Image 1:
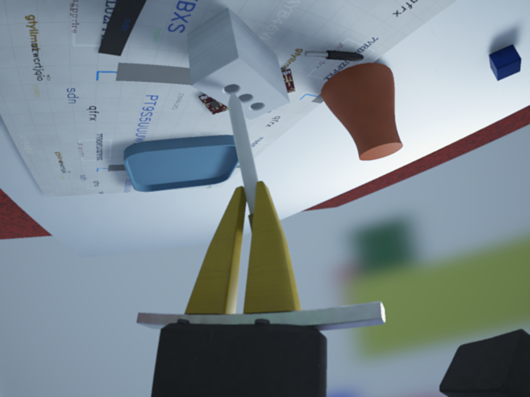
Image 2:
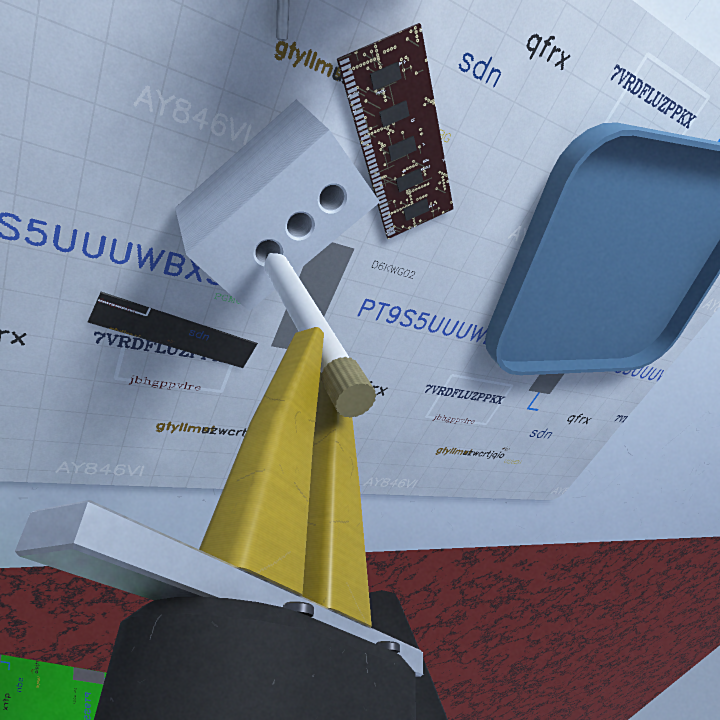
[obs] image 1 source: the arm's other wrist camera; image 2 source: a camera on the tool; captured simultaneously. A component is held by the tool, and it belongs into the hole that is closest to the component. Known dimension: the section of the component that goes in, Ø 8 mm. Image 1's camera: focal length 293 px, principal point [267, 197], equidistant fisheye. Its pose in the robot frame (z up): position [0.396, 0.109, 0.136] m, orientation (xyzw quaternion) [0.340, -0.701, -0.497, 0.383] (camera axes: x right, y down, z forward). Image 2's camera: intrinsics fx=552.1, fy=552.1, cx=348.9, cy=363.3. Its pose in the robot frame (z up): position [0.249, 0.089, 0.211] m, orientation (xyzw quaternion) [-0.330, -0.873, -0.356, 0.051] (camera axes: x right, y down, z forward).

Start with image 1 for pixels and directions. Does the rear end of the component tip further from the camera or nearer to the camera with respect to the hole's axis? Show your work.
Tip at [232, 93]
50 mm back along its center line: [250, 177]
If it were straight, that would be at [248, 176]
The difference has a component of 1.0 px further from the camera
At about 0.58 px/mm, that's 1.0 / 0.58 = 1.7 mm
Its rear end leans asin(1.7 / 50) = 2° that way, so its tip points nearer to the camera
=> further
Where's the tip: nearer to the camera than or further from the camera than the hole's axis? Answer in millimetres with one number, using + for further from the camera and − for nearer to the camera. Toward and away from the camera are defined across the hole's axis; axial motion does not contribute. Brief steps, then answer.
Image 1: tip at [232, 93], hole at [231, 89]
Image 2: tip at [270, 255], hole at [268, 253]
Let g be the gap along the axis, d the offset away from image 1's camera, and s the offset to the right in image 1
s ≈ 0.1 mm
In image 1 it looks 2.2 mm out along the axis: 0.83 g + 0.56 d = 2.2
In image 2 it looks 0.3 mm across the axis (right is positive): 0.97 d + 0.23 s = 0.3
Solving: g = 2.5 mm, d = 0.3 mm
=> 0.3
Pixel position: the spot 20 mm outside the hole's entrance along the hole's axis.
[237, 119]
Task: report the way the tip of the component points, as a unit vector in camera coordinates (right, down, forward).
[-0.21, -0.96, 0.18]
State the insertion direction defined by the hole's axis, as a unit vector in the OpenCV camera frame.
[-0.20, -0.96, 0.21]
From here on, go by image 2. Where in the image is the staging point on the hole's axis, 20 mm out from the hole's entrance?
[282, 281]
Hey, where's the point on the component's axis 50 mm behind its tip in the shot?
[316, 333]
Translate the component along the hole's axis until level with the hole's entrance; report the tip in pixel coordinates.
[269, 252]
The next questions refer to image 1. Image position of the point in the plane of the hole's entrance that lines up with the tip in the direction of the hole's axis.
[231, 89]
